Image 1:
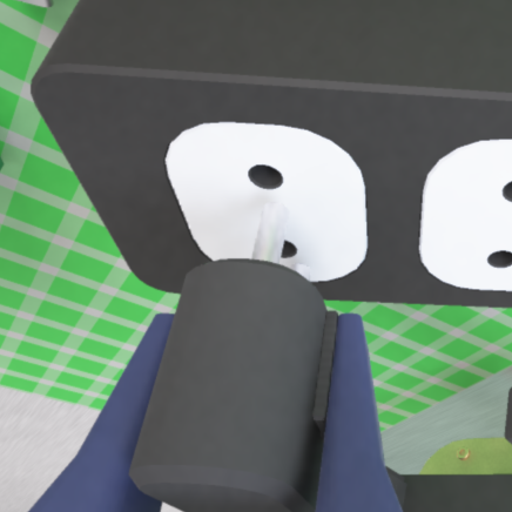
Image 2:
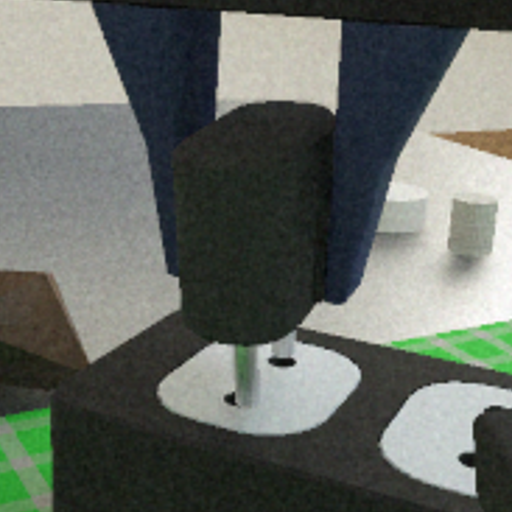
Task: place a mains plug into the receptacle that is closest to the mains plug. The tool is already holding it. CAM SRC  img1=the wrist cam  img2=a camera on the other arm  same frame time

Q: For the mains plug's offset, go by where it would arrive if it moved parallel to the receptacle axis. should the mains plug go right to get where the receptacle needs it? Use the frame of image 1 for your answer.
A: no
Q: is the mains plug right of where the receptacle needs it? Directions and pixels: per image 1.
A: yes
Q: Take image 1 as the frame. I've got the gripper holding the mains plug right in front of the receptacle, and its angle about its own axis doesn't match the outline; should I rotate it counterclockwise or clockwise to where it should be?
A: Rotate it 4.5° clockwise.
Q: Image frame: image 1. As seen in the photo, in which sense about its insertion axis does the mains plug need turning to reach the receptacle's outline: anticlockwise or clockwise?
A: clockwise
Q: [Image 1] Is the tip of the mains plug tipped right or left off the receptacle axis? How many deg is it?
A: Right, 0.8°
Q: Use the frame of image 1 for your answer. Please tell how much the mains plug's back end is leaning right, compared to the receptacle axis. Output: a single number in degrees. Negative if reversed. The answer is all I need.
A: -0.8
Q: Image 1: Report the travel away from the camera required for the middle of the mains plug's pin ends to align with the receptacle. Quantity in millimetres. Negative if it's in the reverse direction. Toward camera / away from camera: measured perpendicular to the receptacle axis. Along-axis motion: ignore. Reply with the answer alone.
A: -3
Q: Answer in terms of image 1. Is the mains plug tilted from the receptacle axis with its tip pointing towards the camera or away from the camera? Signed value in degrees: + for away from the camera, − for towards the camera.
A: -5.8
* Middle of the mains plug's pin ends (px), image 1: [289, 239]
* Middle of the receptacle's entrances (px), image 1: [274, 215]
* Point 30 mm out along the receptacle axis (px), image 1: [243, 364]
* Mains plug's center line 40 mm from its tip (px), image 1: [245, 459]
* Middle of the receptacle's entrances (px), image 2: [261, 379]
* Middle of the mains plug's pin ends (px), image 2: [266, 377]
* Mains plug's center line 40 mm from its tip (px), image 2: [260, 168]
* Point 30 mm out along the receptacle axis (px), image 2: [270, 226]
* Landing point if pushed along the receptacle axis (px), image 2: [265, 389]
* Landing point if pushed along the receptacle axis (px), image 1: [291, 229]
